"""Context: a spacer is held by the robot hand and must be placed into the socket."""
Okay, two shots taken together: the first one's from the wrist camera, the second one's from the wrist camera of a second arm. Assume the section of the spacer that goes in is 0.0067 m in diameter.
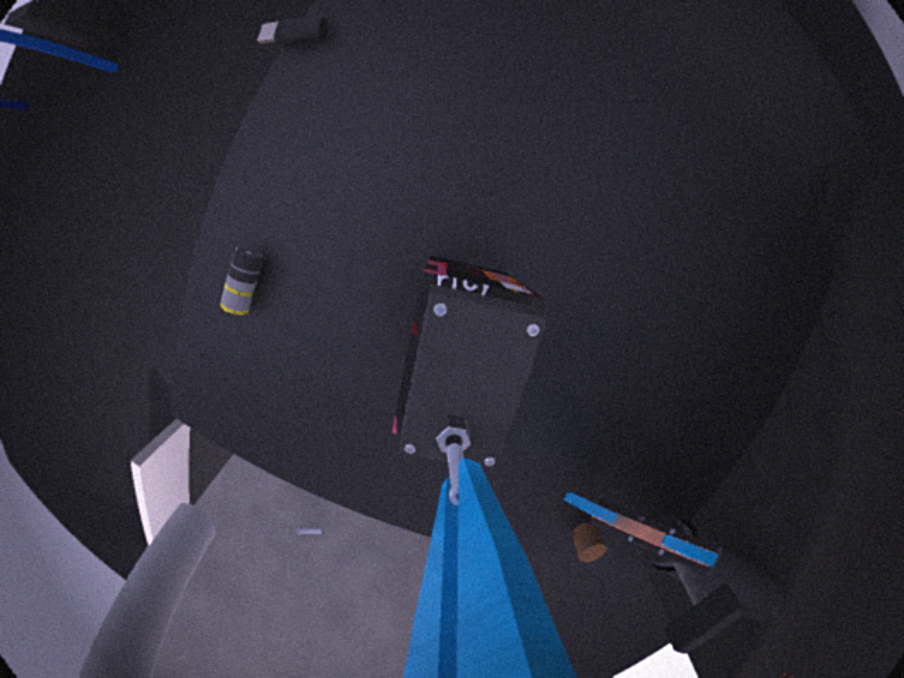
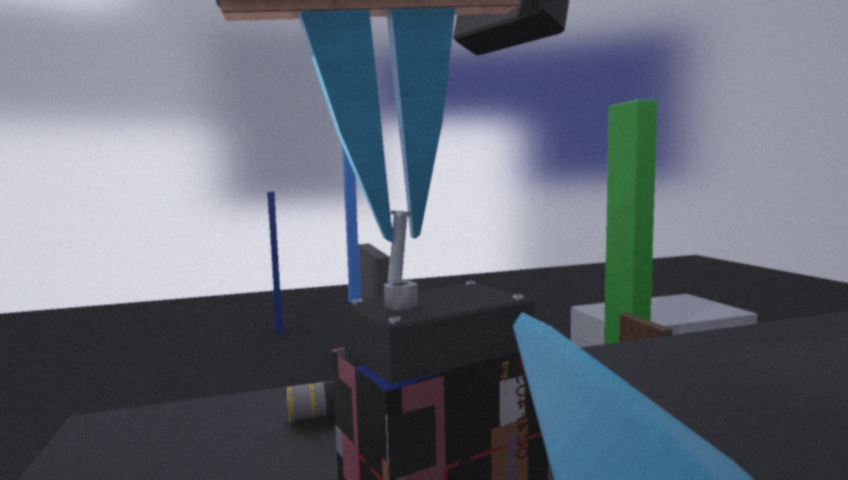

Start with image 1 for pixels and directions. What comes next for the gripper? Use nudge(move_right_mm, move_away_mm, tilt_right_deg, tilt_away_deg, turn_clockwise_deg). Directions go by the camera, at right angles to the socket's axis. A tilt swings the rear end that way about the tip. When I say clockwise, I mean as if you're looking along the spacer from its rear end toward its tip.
nudge(0.1, -3.4, -3, 6, 0)
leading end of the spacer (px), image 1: (454, 450)
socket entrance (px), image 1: (453, 441)
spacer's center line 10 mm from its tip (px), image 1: (456, 462)
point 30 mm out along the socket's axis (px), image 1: (457, 488)
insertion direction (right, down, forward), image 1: [-0.03, -0.31, 0.95]
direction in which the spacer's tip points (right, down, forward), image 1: [-0.08, -0.20, 0.98]
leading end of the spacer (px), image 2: (395, 281)
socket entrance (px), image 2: (400, 283)
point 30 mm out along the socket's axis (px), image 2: (398, 219)
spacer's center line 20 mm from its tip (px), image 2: (398, 238)
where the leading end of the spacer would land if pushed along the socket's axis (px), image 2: (395, 284)
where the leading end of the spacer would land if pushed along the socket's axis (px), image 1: (454, 448)
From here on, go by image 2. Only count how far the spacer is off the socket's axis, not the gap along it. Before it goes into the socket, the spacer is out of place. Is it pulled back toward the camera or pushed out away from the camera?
Pulled back
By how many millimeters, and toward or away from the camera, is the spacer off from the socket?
2.3 mm toward the camera.
